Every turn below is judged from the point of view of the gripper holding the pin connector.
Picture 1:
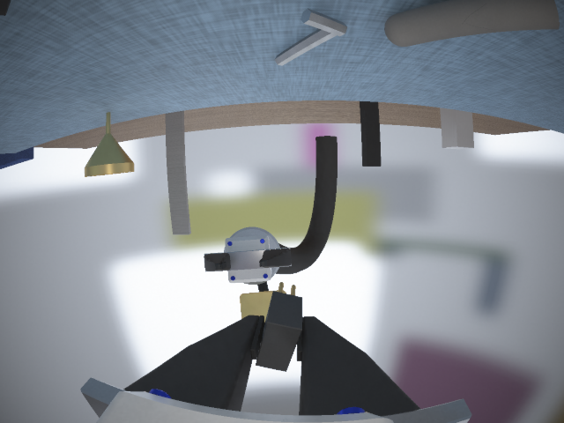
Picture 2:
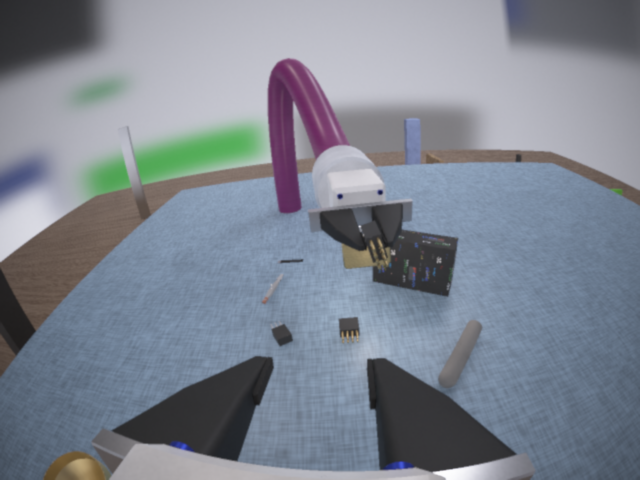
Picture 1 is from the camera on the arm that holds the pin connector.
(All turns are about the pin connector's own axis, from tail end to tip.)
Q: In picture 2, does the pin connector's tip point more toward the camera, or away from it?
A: Toward
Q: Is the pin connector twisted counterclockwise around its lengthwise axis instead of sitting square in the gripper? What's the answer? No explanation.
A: No
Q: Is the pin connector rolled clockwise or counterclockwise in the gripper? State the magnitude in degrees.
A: 15° clockwise
